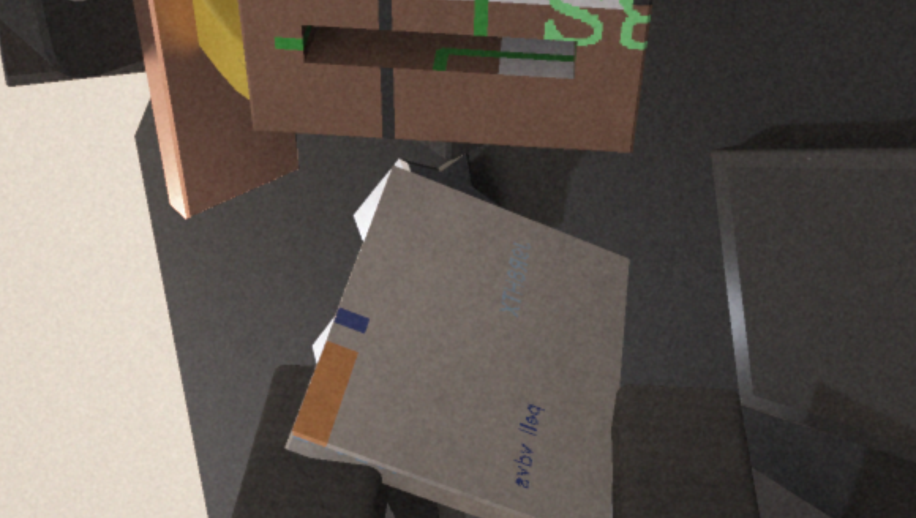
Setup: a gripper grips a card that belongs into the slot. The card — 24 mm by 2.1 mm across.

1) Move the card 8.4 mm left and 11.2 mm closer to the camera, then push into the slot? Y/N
No. Tilt the card's back end 5° right, pivoting on its leading end. Roll it 19° counterclockwise, as seen from its back end. Then make that move, and push it straight in.
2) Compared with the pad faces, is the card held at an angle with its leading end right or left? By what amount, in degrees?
right, 5°
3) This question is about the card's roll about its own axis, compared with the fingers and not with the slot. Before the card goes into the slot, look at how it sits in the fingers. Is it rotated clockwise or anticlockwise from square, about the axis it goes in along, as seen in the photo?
It's rotated clockwise from square.
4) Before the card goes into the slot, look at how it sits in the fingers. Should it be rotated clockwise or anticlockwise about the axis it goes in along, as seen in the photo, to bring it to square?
It should be rotated anticlockwise.
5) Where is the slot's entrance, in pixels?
[439, 52]
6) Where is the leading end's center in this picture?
[509, 219]
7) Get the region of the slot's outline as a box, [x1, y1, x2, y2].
[301, 24, 577, 78]
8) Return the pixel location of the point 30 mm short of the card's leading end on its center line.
[452, 475]
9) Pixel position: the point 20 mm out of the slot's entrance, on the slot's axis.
[416, 176]
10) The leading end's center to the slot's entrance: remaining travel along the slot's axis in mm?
10.0 mm
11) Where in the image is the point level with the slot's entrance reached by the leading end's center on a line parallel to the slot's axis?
[513, 158]
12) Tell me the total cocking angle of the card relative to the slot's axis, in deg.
5°
